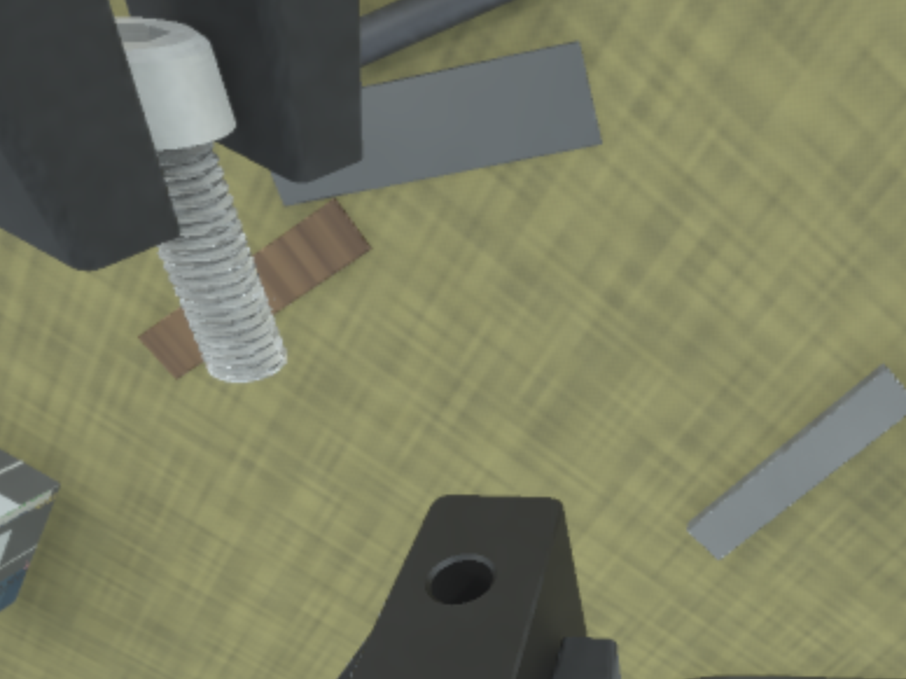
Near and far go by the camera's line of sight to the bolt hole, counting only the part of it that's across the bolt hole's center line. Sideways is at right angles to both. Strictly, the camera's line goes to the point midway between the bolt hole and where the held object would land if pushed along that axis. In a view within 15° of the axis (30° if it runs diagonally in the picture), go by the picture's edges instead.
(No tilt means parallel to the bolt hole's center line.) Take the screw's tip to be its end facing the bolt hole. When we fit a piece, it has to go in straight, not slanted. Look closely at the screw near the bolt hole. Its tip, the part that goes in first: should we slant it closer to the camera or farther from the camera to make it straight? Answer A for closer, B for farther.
A
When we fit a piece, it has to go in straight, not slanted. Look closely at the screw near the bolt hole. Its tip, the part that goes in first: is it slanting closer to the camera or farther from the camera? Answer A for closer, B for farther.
B
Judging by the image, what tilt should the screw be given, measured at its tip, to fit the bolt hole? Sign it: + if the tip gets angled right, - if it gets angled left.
4°
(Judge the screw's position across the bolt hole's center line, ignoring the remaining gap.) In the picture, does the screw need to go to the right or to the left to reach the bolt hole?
It needs to go to the right.
